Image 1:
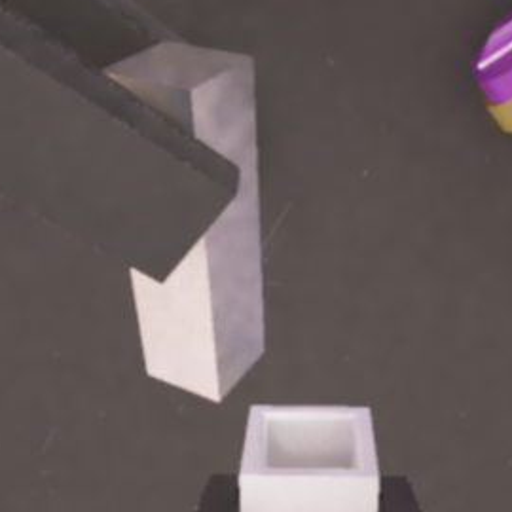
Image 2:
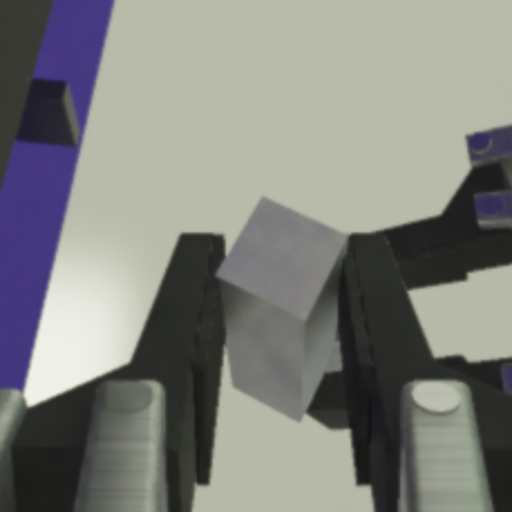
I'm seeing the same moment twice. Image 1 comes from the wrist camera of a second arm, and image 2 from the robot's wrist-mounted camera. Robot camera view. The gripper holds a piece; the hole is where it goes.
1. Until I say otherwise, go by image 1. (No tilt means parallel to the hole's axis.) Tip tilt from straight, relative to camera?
15° away from the camera.
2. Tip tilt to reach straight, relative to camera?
15° toward the camera.
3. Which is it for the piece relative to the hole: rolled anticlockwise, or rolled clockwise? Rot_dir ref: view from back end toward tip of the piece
Clockwise
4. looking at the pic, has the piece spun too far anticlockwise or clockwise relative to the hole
clockwise
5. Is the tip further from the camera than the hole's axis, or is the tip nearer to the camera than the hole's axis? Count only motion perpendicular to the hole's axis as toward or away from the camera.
Further
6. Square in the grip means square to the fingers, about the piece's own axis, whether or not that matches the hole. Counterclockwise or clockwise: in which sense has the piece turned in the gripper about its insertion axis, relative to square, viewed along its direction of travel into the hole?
Clockwise
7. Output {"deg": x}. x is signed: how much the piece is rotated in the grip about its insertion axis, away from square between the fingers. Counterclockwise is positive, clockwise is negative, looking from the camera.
{"deg": -27}
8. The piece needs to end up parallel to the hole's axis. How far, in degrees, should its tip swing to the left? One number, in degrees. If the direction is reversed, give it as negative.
1
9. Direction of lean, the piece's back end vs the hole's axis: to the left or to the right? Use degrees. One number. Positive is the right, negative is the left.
-1
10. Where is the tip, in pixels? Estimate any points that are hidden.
(207, 362)
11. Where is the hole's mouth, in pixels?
(309, 438)
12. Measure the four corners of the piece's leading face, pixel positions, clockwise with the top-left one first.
(148, 373), (196, 327), (264, 351), (219, 402)
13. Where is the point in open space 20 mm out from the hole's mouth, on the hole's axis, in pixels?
(310, 323)
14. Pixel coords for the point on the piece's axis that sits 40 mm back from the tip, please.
(183, 119)
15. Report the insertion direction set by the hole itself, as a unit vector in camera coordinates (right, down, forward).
[-0.01, 0.93, 0.37]
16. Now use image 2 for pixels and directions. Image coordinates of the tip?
(283, 370)
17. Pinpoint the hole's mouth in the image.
(312, 304)
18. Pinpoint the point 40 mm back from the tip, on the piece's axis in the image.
(282, 276)
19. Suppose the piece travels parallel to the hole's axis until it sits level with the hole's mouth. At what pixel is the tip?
(299, 390)
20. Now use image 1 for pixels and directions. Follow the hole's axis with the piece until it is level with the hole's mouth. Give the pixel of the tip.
(210, 428)
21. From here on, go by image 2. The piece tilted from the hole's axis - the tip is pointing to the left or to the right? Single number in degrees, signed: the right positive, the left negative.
-15
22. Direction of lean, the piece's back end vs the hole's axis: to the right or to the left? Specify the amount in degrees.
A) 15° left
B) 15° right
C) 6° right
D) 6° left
B
